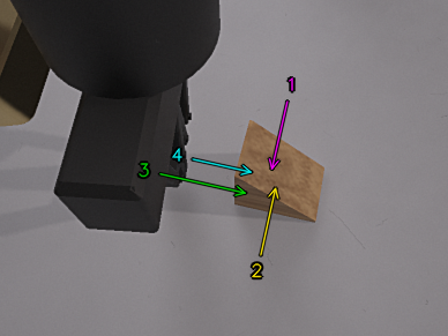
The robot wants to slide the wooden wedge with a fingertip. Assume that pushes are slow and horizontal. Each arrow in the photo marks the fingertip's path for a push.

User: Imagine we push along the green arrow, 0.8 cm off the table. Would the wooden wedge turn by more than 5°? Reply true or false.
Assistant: true
